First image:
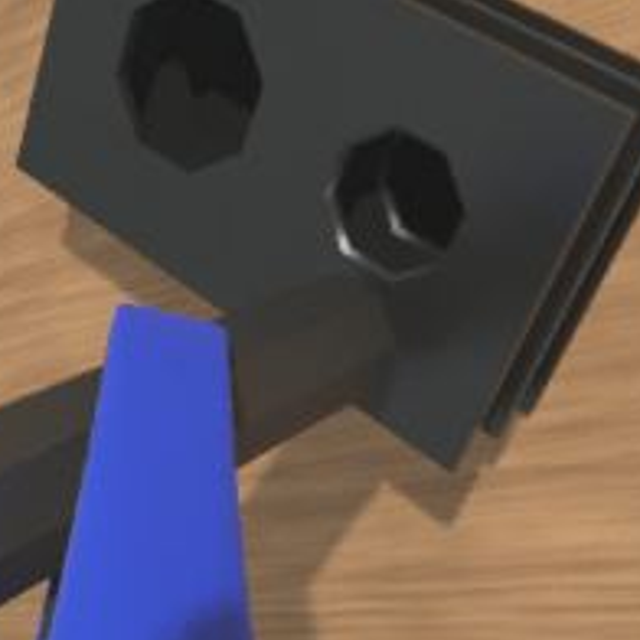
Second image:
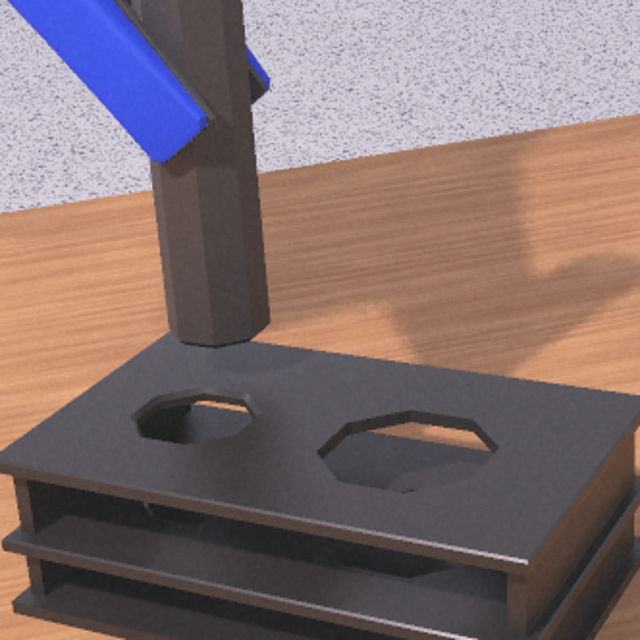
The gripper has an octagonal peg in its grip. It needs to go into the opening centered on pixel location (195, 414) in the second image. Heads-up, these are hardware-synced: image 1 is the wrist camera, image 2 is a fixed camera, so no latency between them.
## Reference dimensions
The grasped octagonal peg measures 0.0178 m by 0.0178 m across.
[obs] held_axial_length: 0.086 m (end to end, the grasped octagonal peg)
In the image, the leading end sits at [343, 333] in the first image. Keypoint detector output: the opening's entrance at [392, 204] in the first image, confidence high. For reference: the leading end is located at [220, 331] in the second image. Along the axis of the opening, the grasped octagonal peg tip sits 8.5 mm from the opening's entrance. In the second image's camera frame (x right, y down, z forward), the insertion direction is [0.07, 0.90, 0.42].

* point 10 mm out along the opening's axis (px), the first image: [357, 216]
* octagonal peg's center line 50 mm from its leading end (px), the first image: [113, 444]
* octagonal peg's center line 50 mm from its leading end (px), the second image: [193, 68]
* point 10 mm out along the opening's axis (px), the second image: [189, 363]
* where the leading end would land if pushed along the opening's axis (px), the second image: [224, 372]
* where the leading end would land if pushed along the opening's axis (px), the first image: [372, 319]

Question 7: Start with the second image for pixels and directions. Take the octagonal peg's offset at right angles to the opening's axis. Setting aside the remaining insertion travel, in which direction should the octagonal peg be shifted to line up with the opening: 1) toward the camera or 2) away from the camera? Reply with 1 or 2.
1

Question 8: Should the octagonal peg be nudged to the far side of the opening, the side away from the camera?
No

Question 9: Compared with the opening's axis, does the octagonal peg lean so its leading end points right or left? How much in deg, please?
0.0 deg

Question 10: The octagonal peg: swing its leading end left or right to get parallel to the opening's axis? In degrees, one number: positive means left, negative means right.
0.0

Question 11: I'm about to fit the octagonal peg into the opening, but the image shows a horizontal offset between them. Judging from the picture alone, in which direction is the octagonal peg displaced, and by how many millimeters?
Right, 6.2 mm.

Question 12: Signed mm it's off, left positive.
-6.2 mm

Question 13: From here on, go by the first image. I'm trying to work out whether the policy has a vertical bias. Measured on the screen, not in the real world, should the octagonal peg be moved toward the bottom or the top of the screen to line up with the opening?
Top

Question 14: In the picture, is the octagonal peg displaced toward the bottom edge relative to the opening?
Yes

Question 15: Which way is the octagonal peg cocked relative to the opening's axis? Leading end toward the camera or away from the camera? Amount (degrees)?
0.0 deg
